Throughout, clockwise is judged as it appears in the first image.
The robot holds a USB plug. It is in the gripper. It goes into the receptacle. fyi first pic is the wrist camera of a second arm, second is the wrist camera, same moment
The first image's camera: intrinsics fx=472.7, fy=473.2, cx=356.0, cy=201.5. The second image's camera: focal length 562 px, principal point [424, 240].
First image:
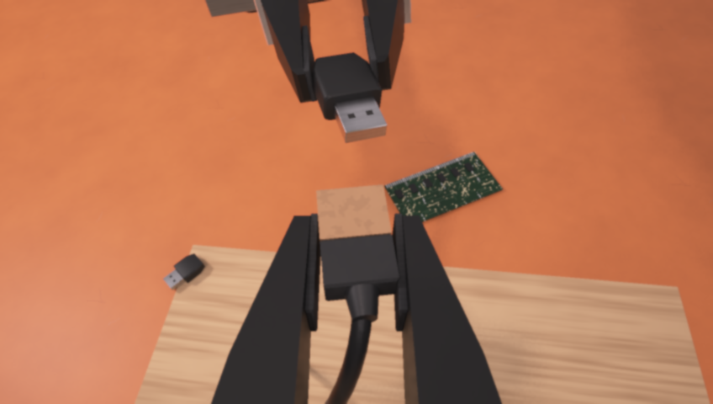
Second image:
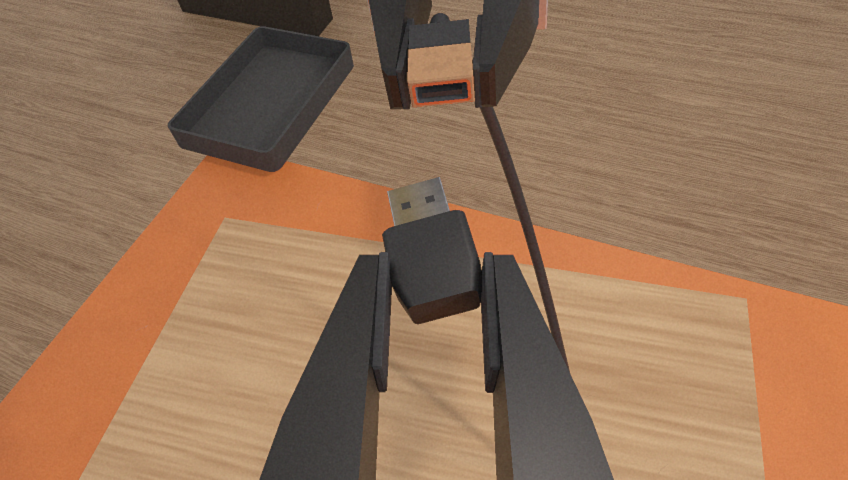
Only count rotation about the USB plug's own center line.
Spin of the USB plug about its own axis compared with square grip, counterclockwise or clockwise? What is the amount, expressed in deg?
10° clockwise

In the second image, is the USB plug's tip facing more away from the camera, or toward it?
away

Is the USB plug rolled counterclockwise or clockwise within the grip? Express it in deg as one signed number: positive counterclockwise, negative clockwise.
-10
